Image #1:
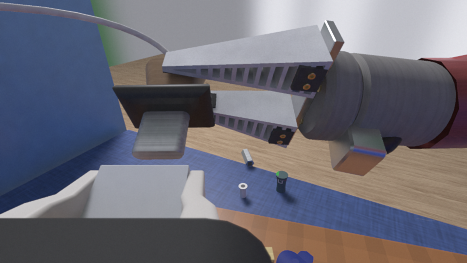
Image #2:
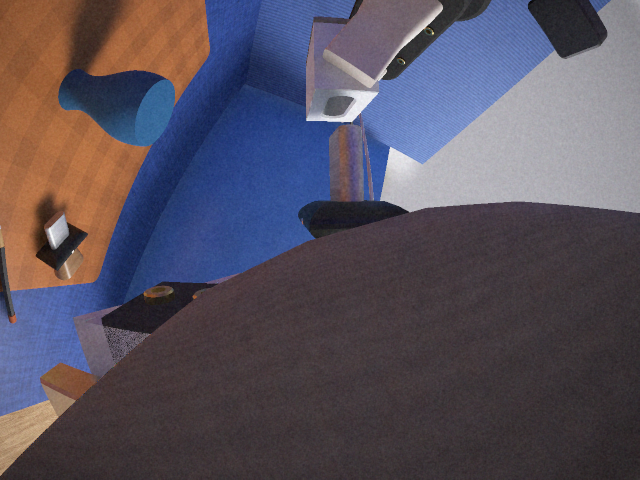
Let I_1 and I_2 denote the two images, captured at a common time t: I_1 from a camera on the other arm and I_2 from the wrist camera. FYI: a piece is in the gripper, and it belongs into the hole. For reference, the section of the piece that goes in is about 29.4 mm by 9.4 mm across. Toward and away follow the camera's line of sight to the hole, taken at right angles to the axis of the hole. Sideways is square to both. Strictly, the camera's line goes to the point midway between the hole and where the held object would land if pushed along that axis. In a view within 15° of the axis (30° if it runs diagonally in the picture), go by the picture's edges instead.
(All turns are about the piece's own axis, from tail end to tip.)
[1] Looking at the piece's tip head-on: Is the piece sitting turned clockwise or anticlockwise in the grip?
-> anticlockwise
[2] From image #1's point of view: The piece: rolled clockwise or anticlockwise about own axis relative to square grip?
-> anticlockwise
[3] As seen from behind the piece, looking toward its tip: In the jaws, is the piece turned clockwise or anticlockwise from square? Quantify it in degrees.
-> clockwise, 8.3°
